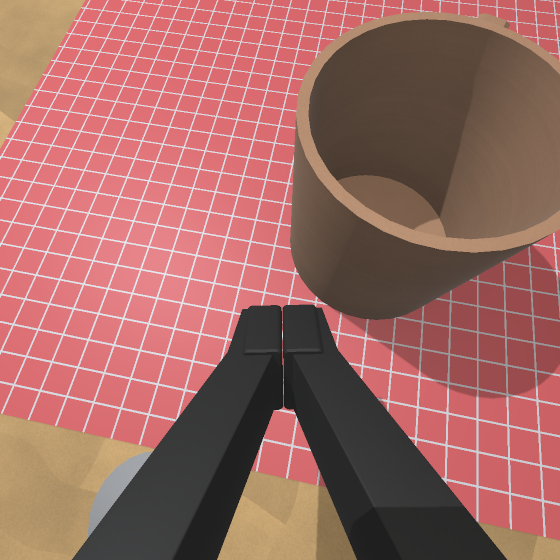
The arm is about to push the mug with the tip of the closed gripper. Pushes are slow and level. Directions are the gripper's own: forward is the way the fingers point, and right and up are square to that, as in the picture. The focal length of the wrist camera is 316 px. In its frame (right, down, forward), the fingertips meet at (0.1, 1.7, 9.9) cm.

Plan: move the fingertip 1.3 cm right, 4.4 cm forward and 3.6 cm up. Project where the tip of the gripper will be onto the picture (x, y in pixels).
(314, 178)

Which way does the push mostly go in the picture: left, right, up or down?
up

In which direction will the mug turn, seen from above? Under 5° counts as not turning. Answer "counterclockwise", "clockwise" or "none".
clockwise

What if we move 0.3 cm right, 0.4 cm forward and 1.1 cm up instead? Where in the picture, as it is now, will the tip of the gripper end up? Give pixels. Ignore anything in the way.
(290, 297)

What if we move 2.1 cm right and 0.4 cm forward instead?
(349, 324)
